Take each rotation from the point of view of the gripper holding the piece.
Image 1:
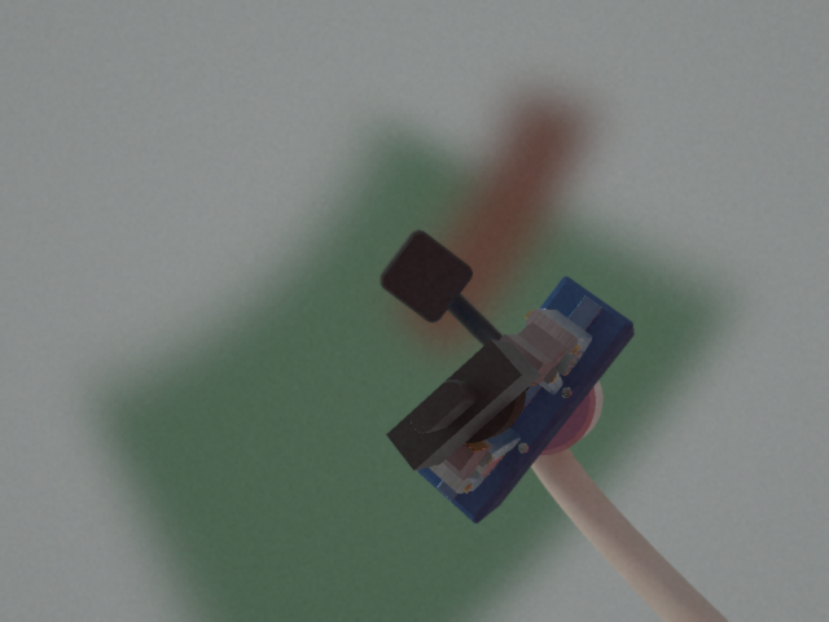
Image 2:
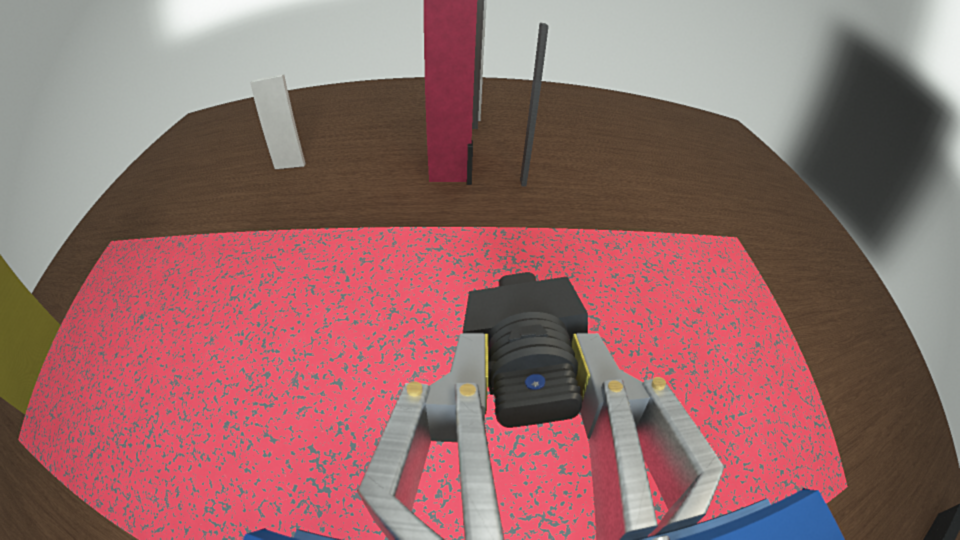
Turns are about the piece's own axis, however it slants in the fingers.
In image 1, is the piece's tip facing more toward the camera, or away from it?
Toward

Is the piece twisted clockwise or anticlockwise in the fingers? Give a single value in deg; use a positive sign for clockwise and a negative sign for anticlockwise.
-10.7
